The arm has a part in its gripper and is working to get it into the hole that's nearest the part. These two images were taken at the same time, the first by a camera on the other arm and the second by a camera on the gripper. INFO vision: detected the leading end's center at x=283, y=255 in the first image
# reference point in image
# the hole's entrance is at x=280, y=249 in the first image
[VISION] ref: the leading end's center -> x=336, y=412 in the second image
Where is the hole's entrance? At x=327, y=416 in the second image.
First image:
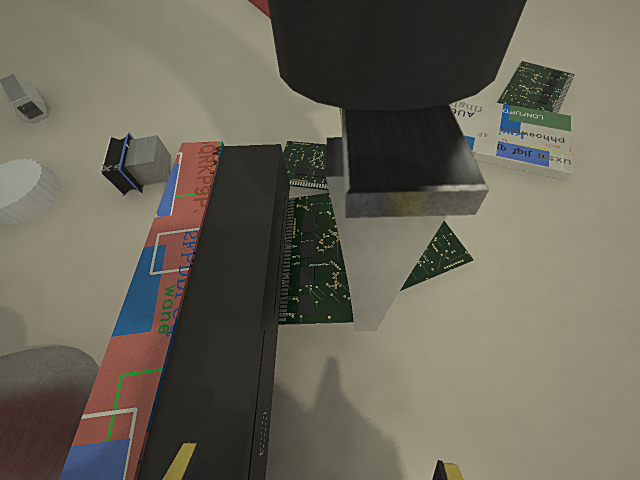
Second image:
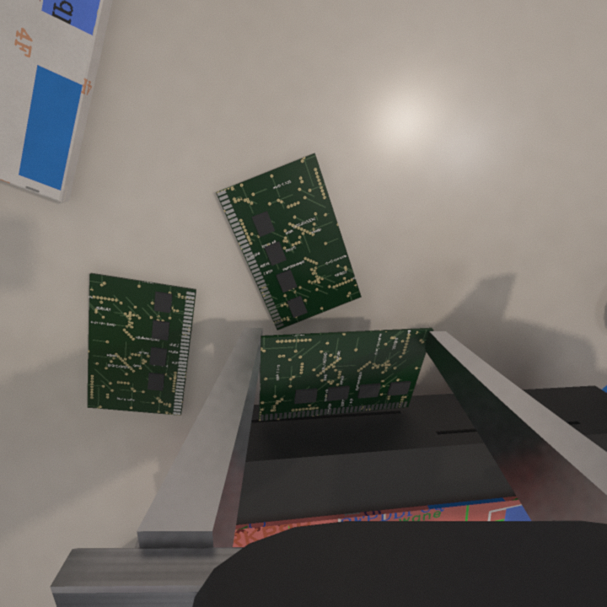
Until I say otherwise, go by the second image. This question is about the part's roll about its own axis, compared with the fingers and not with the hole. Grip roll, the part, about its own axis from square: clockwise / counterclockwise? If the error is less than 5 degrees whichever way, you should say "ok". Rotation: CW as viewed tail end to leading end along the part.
counterclockwise

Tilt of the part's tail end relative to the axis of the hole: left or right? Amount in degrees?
right, 4 degrees

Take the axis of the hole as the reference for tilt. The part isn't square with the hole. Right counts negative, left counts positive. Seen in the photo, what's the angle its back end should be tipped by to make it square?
4°

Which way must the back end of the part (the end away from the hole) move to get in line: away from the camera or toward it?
Away from the camera

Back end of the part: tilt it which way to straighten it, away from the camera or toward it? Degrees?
Away from the camera, 10°

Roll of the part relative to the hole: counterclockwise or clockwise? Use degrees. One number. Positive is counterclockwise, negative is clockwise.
3
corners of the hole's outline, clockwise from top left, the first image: x=284, y=196, x=285, y=198, x=274, y=314, x=273, y=313
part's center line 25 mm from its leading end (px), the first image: x=331, y=251
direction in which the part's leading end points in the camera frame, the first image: [-0.97, 0.10, 0.23]
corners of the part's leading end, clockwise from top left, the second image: x=262, y=418, x=404, y=405, x=405, y=407, x=262, y=421
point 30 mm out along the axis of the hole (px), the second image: x=331, y=357
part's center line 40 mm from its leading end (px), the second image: x=349, y=341
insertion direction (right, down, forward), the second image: [-0.03, 0.94, 0.35]
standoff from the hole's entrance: 2.3 mm
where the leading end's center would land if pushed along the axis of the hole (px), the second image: x=336, y=416
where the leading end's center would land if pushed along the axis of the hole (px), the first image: x=279, y=255
